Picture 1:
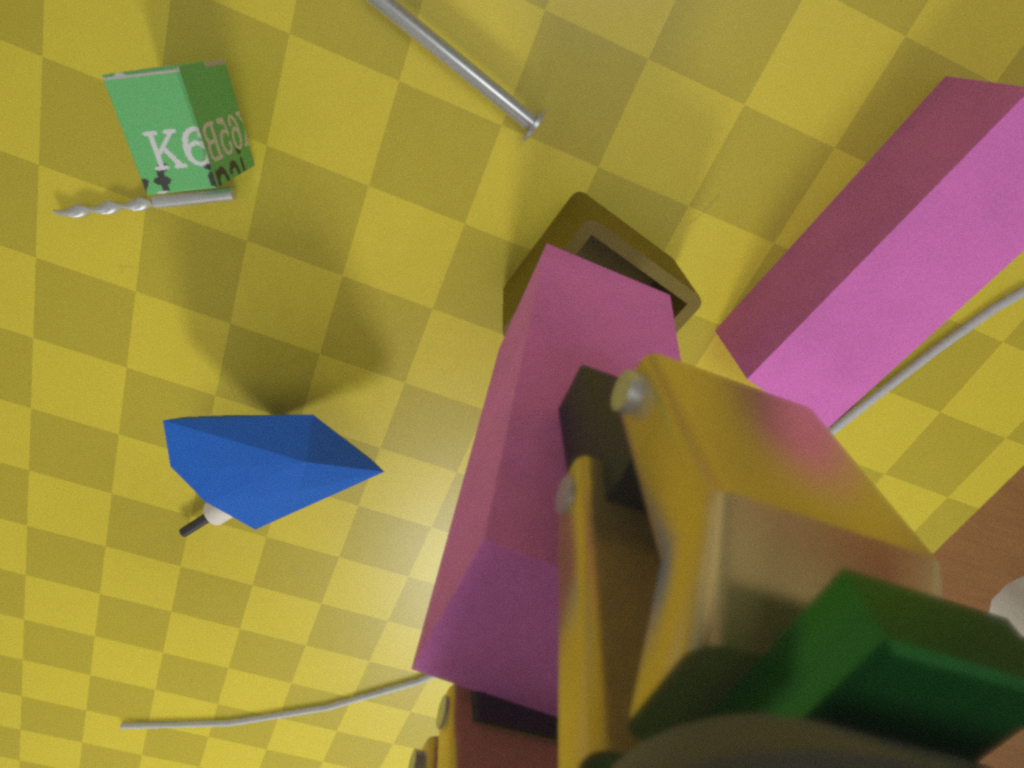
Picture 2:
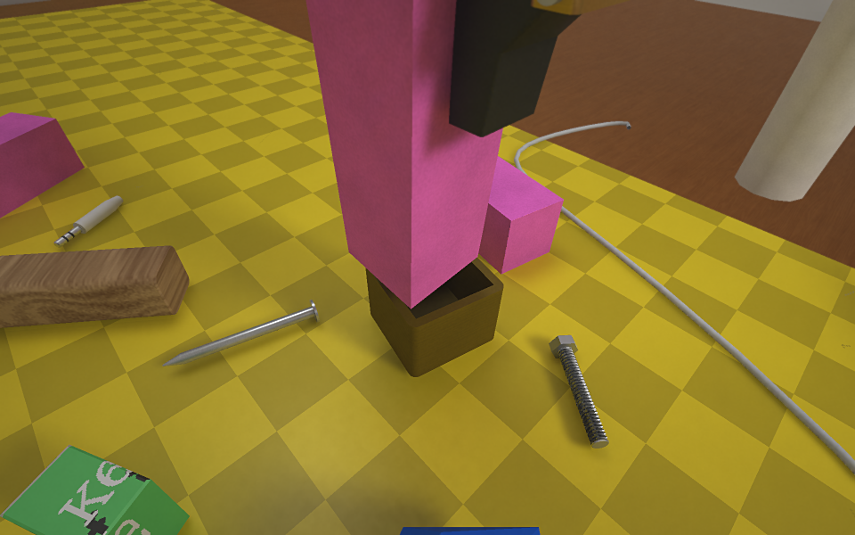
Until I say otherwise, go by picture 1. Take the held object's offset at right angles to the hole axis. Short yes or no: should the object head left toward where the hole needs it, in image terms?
No
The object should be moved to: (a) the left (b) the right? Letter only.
b
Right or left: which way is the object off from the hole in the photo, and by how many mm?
Left, 5.4 mm
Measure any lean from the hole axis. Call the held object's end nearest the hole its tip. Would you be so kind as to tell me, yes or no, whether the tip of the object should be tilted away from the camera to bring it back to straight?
Yes
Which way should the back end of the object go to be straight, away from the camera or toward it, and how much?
Toward the camera, 2.0 degrees.
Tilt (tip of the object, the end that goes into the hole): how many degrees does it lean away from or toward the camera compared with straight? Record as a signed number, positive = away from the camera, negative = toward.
-2.0°
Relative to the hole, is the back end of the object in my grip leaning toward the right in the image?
No
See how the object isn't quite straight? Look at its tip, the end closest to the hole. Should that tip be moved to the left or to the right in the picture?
Left
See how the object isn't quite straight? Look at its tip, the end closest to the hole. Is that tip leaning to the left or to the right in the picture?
Right
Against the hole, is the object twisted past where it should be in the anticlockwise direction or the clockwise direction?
anticlockwise
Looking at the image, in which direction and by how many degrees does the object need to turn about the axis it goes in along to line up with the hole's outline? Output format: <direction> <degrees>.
clockwise 13.8
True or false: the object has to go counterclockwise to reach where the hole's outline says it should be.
False.
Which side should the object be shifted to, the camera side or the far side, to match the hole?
The far side, 6.5 mm.
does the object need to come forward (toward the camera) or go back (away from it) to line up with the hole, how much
back, 6.5 mm
